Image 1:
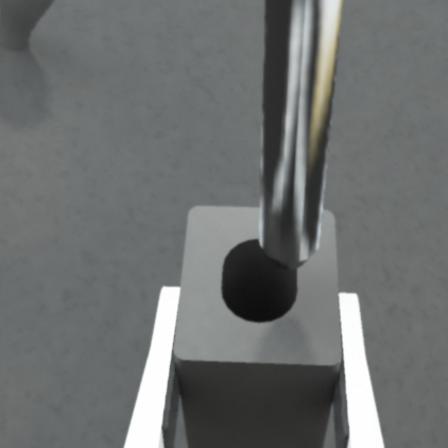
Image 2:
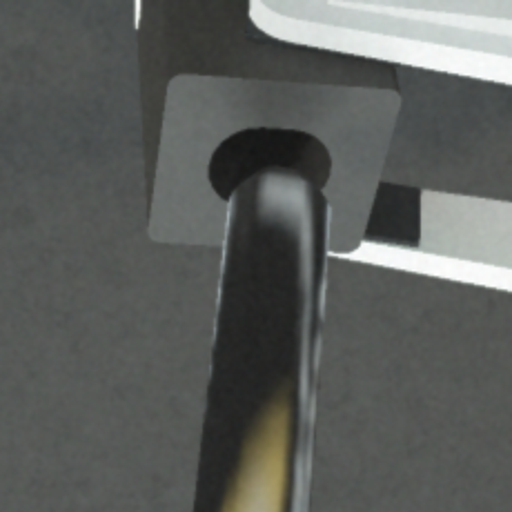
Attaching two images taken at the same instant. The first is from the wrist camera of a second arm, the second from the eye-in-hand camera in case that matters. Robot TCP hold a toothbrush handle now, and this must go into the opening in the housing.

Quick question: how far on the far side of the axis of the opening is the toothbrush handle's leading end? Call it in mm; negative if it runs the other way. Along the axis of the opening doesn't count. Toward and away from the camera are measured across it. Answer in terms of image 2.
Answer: -3.6
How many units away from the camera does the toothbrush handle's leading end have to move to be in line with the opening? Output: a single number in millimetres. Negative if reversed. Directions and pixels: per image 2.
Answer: 3.6
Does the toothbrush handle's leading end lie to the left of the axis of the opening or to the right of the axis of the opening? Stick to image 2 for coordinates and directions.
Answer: right
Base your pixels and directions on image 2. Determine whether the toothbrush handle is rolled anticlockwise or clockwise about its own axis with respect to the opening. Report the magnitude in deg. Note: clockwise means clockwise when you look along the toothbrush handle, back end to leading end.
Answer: clockwise, 0.8 deg
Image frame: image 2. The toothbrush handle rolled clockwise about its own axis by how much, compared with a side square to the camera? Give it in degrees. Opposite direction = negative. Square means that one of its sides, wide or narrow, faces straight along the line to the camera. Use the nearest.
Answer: 6.8
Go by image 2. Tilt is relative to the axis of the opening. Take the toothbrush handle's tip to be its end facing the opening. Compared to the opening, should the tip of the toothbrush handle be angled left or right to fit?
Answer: Left.
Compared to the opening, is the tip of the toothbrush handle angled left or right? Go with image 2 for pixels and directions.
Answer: Right.
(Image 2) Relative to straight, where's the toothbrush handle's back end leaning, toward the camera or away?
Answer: It's leaning toward the camera.
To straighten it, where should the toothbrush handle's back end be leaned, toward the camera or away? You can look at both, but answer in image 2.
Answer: It should be leaned away from the camera.
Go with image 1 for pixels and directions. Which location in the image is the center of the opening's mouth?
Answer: (259, 278)
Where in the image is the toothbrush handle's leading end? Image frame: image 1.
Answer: (288, 251)
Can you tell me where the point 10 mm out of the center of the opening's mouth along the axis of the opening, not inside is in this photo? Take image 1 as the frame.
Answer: (260, 237)
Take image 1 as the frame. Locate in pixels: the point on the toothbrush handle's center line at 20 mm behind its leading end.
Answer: (295, 135)
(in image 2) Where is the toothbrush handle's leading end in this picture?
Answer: (281, 185)
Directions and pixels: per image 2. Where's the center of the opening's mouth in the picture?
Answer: (269, 169)
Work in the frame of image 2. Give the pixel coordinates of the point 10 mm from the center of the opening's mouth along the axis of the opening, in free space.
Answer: (276, 231)
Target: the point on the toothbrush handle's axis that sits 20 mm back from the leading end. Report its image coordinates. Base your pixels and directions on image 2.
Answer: (269, 317)
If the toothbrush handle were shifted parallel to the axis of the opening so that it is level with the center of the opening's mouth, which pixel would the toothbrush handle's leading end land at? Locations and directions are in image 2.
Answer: (276, 140)
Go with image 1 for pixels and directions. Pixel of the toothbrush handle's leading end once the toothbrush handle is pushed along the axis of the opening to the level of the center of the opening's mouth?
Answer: (286, 280)
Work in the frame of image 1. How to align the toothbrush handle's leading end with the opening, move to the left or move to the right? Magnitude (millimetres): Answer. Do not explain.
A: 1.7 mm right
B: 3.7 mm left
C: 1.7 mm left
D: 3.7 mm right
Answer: B
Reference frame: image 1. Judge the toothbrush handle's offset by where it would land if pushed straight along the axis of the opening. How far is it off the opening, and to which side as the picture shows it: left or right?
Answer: 3.7 mm to the right
